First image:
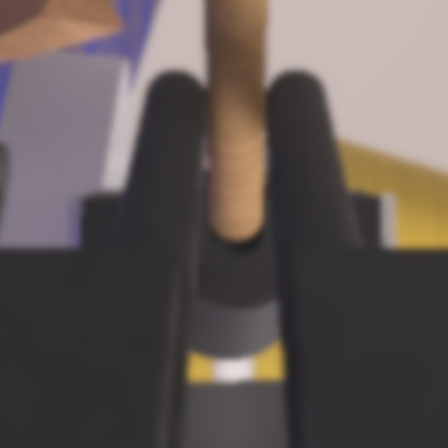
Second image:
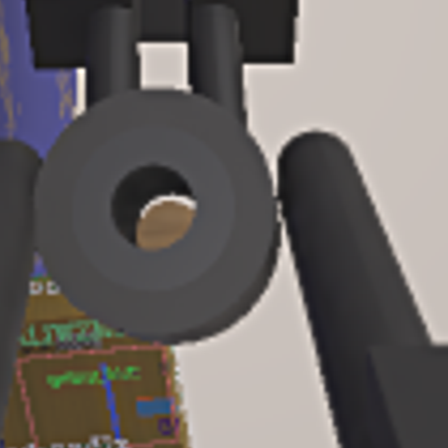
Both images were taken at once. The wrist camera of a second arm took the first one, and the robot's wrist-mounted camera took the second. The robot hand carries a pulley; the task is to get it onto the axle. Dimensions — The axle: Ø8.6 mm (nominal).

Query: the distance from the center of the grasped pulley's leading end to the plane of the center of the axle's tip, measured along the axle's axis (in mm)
5.5

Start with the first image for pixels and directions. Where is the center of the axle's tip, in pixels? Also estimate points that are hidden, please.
(235, 214)

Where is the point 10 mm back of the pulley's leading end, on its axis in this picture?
(230, 260)

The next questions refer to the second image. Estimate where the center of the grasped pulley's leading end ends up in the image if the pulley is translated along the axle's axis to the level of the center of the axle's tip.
(172, 238)

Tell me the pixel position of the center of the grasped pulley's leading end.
(172, 232)

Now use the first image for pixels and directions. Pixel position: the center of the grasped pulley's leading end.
(237, 229)

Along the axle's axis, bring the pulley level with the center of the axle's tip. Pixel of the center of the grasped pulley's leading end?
(237, 211)

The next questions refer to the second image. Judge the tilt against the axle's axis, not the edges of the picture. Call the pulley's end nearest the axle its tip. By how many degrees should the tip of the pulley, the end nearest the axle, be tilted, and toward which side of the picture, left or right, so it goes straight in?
6.9° to the left

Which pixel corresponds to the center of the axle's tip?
(170, 233)

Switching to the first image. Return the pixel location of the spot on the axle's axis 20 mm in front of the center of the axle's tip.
(235, 277)

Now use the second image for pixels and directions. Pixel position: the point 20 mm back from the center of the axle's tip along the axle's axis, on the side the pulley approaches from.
(170, 207)
